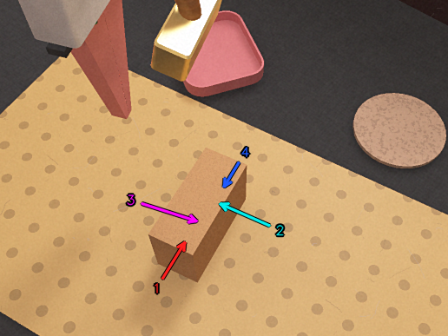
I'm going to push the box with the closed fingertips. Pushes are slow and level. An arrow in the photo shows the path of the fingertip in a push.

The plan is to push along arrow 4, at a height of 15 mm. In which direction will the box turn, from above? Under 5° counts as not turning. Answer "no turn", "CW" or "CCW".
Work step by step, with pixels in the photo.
The push goes from (238, 162) to (224, 186).
In the photo, it goes mostly down.
The center of mass is at (201, 215). Projected to the push's height, it's at (202, 222).
The push's line passes through the center of mass.
Pushing down, through the center of mass, slides it with almost no turn.
Answer: no turn
